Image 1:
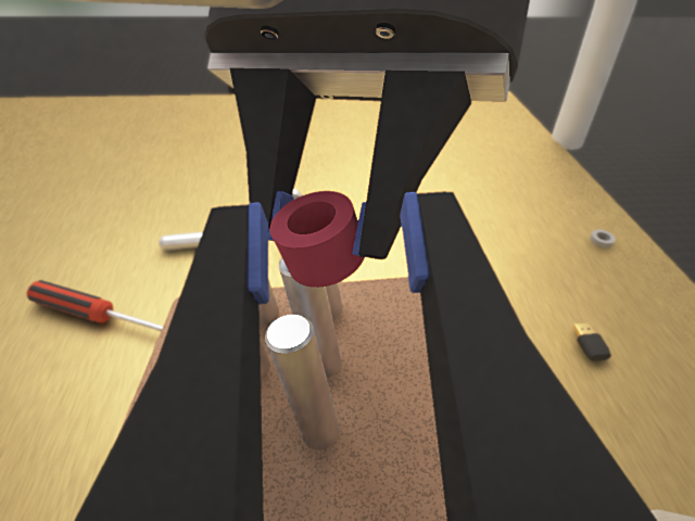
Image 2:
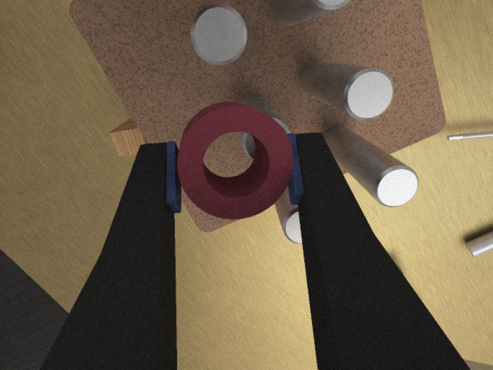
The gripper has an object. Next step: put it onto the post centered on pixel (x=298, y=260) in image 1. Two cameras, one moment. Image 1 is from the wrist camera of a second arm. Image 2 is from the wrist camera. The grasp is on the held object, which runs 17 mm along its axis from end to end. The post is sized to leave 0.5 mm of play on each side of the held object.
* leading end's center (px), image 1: [327, 257]
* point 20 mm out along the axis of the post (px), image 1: [285, 211]
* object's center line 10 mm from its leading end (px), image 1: [318, 234]
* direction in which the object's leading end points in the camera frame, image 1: [0.25, 0.70, 0.67]
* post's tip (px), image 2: [267, 142]
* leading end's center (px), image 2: [228, 150]
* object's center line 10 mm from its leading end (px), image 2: [233, 158]
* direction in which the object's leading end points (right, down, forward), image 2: [-0.15, -0.29, 0.95]
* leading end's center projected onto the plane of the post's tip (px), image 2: [228, 147]
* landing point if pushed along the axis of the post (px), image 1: [328, 264]
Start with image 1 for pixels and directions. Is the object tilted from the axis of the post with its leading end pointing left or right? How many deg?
8° right
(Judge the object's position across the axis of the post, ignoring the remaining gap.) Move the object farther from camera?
Yes
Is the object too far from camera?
No
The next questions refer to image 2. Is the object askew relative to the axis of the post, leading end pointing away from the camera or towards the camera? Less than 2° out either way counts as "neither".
away
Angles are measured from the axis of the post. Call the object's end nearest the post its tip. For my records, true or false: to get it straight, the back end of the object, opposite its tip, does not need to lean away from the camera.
False
